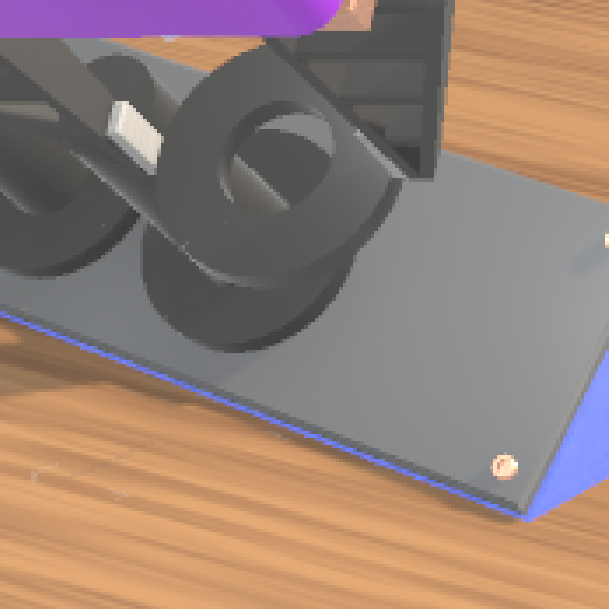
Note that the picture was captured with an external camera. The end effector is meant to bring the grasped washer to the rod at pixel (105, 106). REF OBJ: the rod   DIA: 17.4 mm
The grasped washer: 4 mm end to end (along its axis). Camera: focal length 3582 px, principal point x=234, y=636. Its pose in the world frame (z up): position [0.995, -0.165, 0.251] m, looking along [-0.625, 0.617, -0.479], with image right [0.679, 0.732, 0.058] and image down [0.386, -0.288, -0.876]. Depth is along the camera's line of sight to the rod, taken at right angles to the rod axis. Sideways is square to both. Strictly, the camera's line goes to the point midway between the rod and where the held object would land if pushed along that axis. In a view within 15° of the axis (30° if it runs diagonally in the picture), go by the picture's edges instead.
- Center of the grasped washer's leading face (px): x=286, y=170
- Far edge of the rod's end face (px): x=73, y=75
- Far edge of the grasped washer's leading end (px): x=210, y=97
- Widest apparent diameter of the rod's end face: 113 px
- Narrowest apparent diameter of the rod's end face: 88 px
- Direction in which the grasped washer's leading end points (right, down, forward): [0.38, 0.33, 0.86]
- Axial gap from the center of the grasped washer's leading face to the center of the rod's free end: 0.003 m
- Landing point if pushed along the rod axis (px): x=295, y=178

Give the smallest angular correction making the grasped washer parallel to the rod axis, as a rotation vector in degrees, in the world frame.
[3, -1, -2]

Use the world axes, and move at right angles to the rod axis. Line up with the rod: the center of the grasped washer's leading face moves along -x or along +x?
-x

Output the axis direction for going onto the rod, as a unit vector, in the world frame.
[-0.11, 0.75, -0.65]

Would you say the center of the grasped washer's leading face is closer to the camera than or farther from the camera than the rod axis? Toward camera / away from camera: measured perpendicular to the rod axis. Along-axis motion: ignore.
Closer

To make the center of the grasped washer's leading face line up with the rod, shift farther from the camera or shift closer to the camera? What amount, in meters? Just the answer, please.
0.036 m farther
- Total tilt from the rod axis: 3 degrees
